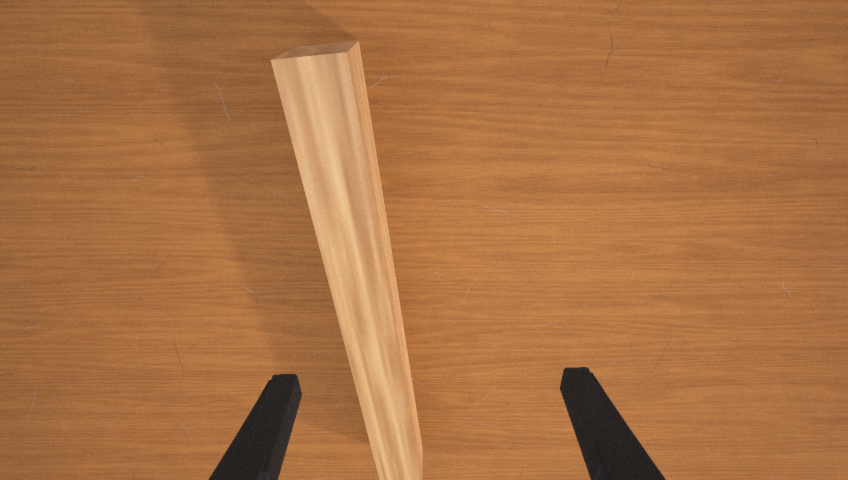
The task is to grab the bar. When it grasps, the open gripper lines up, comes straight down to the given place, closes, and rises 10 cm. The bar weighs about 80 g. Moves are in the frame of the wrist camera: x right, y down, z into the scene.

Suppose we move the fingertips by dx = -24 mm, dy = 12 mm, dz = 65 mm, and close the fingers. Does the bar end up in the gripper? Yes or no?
No

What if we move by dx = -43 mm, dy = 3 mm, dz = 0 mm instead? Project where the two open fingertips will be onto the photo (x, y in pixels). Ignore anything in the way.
(127, 395) and (387, 389)

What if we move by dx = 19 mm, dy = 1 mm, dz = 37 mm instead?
(388, 348) and (581, 344)

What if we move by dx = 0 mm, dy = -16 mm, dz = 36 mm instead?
(331, 300) and (526, 296)

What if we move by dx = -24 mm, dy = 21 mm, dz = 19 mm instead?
(237, 433) and (458, 428)

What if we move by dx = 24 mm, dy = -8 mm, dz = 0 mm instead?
(398, 351) and (659, 345)

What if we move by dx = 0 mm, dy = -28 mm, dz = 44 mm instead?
(336, 261) and (521, 256)

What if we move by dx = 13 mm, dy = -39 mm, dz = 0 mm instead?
(352, 226) and (612, 219)
